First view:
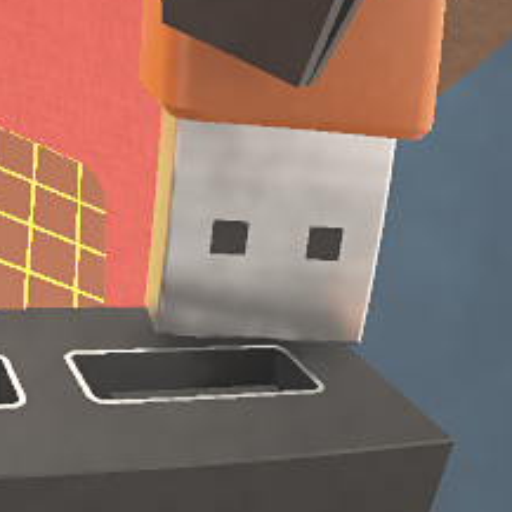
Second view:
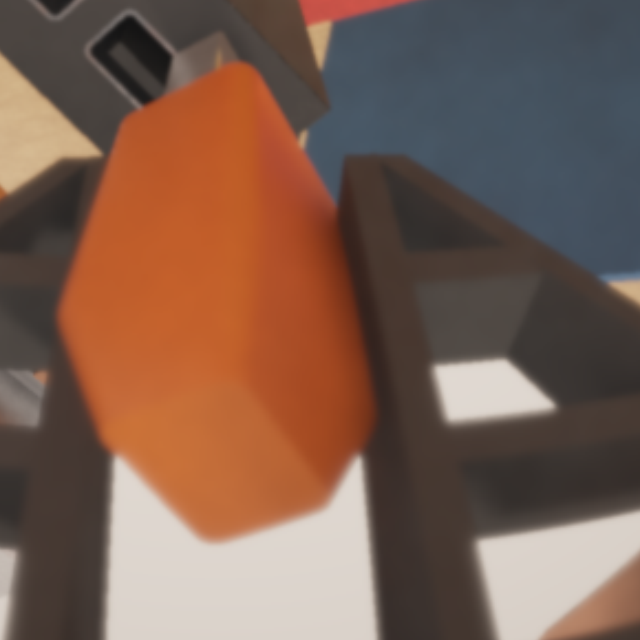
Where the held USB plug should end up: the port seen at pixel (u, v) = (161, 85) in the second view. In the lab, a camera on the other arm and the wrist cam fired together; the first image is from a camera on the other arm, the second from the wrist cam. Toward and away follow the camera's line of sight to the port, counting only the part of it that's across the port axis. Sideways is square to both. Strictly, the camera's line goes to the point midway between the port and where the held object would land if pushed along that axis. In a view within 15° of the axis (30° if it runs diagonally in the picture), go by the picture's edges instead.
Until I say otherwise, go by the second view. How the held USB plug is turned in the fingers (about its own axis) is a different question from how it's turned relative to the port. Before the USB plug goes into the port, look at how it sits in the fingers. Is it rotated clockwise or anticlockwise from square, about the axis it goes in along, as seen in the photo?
It's rotated anticlockwise from square.
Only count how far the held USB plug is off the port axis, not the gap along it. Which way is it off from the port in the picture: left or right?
Right
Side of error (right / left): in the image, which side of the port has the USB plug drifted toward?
Right
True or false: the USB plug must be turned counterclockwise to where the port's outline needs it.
True
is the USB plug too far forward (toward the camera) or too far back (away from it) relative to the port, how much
too far back, 0.7 mm
